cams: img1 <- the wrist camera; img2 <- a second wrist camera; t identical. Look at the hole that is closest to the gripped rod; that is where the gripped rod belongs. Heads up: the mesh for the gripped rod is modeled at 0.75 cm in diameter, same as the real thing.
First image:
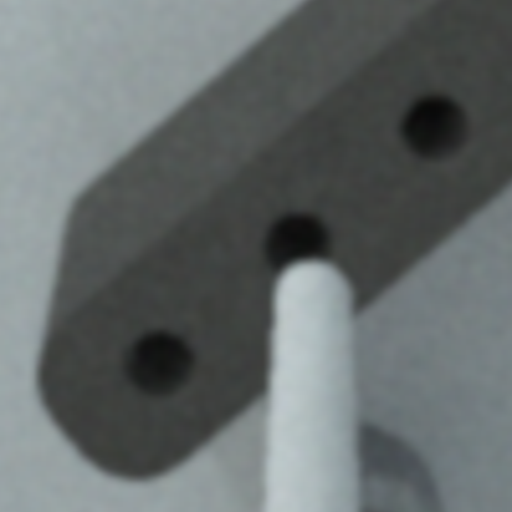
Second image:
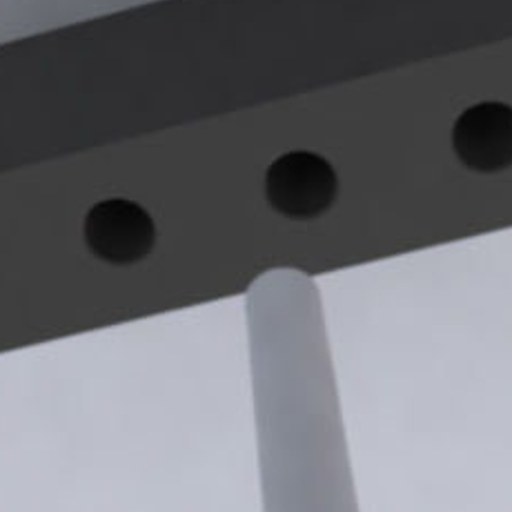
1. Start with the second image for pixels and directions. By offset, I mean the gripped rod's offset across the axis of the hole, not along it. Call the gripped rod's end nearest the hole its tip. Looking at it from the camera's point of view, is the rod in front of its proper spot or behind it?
behind
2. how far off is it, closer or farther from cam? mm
farther, 2.6 mm
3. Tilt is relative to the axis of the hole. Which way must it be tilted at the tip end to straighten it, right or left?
right
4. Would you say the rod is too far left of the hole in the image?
Yes
